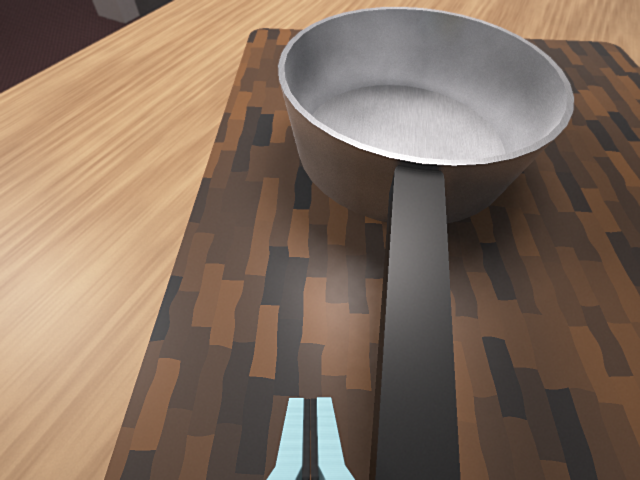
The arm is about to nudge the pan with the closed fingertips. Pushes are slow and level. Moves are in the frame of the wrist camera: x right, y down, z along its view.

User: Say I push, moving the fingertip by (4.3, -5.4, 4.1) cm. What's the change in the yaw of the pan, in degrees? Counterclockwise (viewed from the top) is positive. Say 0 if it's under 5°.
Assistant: 9
